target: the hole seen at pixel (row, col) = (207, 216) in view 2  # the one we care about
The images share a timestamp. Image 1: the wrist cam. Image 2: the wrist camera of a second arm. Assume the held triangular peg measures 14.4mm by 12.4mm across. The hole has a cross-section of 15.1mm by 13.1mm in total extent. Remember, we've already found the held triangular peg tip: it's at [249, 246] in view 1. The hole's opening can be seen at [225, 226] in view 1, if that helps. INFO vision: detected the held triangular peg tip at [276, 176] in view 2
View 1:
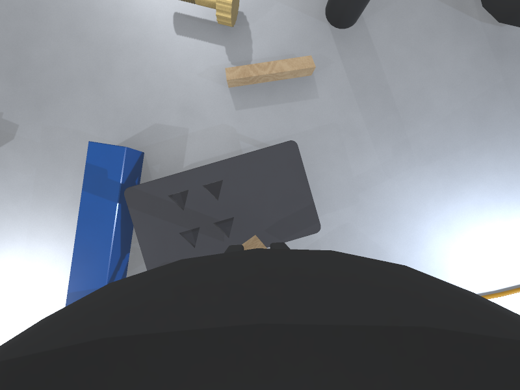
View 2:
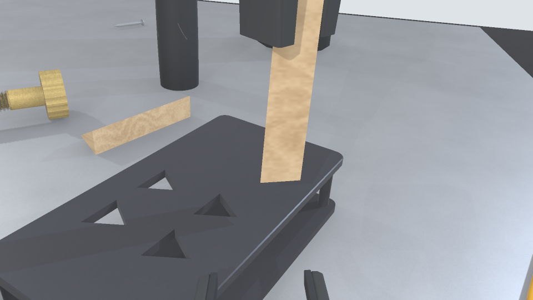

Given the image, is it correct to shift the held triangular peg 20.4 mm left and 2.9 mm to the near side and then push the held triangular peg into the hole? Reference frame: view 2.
Not yet. Swing the held triangular peg's back end 7° to the near side, pivoting on its leading end. Roll it 18° clockwise, as seen from its back end. Then make that move, and slide it straight in.

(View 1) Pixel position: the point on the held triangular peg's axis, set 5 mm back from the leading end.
[250, 247]

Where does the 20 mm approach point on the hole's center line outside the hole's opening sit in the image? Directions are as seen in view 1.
[221, 231]

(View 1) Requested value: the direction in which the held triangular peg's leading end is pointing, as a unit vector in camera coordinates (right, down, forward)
[-0.11, 0.05, 0.99]

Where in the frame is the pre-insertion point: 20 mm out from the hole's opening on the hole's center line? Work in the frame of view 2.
[217, 159]

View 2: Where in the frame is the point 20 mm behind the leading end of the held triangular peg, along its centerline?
[282, 121]

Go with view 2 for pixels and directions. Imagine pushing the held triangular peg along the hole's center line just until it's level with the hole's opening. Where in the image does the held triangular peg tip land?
[274, 205]

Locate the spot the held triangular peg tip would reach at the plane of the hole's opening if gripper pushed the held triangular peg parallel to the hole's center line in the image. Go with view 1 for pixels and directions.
[250, 242]
